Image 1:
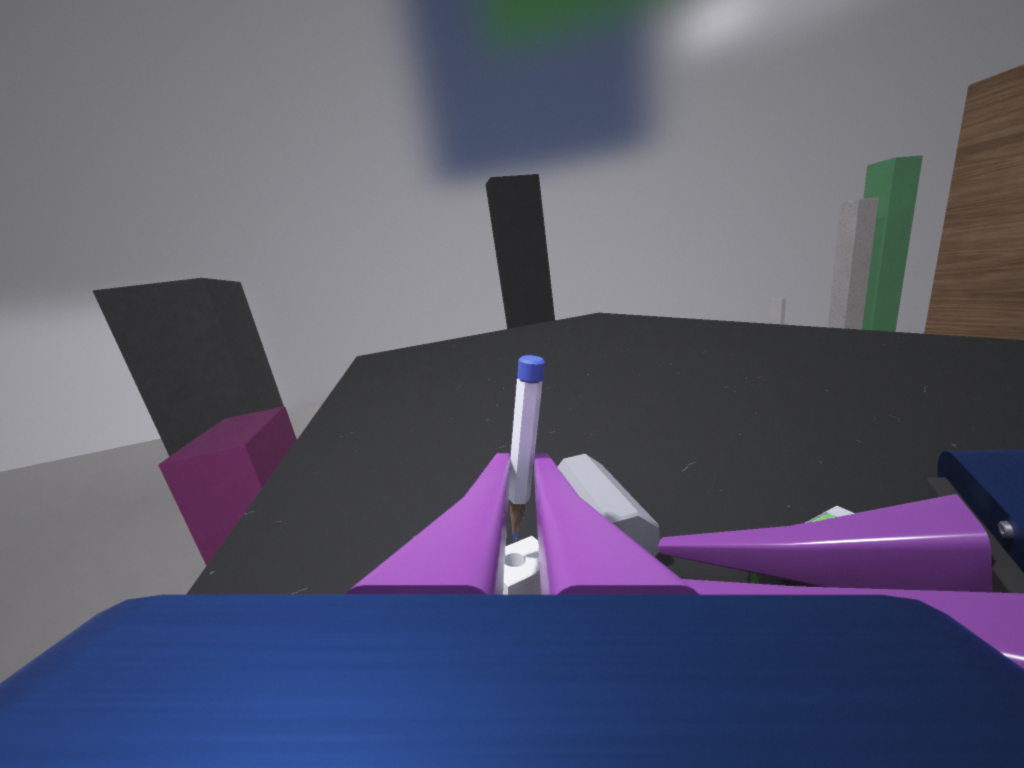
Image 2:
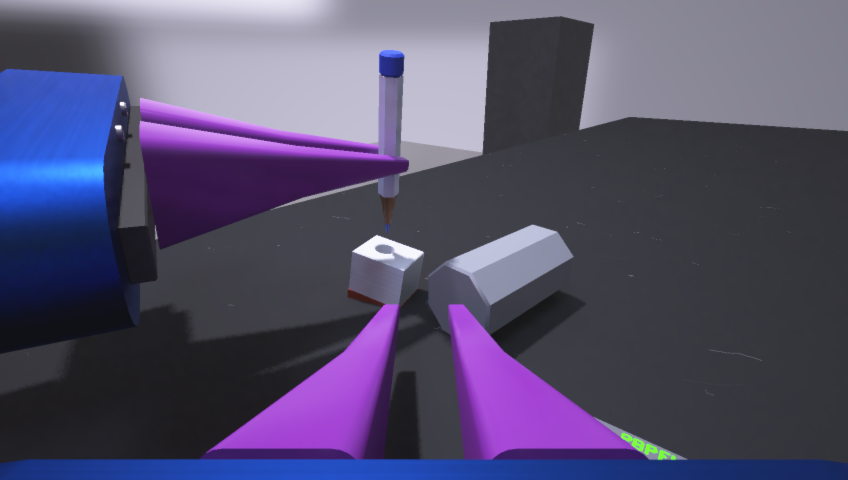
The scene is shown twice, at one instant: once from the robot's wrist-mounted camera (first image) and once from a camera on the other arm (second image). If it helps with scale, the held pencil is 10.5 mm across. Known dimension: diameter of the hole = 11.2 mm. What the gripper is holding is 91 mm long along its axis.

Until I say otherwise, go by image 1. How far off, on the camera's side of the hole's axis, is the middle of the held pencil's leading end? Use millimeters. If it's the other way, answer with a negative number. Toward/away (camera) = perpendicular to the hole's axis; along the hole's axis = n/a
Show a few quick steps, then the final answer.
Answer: Image 1: leading end at (514, 540), hole at (514, 559)
Image 2: leading end at (387, 232), hole at (385, 248)
Let g be the gap along the axis, d the offset away from image 1's camera, and s the offset to the right in image 1
s ≈ 0.0 mm
In image 1 it looks 8.2 mm out along the axis: 0.81 g + 0.58 d = 8.2
In image 2 it looks 0.0 mm across the axis (right is positive): 0.86 d + 0.51 s = 0.0
Solving: g = 10.1 mm, d = 0.0 mm
Answer: 0.0

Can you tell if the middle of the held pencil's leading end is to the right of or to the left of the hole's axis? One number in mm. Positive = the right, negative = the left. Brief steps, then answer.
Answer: Leading end at (514, 540), hole at (514, 559)
Gap along the axis ≈ 10.0 mm
Pushed straight in, it lands at (514, 558)
Its miss has a component of 0.0 px to the right
Scale that way ≈ 2.05 px/mm
Offset = 0.0 / 2.05 = 0.0 mm
Answer: 0.0

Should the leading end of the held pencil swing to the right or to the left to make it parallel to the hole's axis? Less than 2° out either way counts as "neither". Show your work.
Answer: Leading end at (514, 540)
50 mm back along its center line: (523, 448)
If it were straight, that would be at (514, 441)
The difference has a component of 9.0 px to the right
At about 2.24 px/mm, that's 9.0 / 2.24 = 4.0 mm
Its back end leans asin(4.0 / 50) = 5° that way, so its leading end points to the left
Answer: Right

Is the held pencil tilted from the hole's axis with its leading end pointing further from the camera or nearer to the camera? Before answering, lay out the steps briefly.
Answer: Leading end at (514, 540)
50 mm back along its center line: (523, 448)
If it were straight, that would be at (514, 441)
The difference has a component of 5.5 px nearer to the camera
At about 0.75 px/mm, that's 5.5 / 0.75 = 7.3 mm
Its back end leans asin(7.3 / 50) = 8° that way, so its leading end points further from the camera
Answer: Further
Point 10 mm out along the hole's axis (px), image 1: (514, 540)
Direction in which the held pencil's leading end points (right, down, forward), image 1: [-0.08, 0.94, 0.34]
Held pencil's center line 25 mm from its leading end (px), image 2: (388, 191)
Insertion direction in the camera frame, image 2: [-0.16, 0.88, 0.44]
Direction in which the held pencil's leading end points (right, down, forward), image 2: [-0.07, 0.82, 0.57]
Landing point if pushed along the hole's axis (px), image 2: (385, 248)
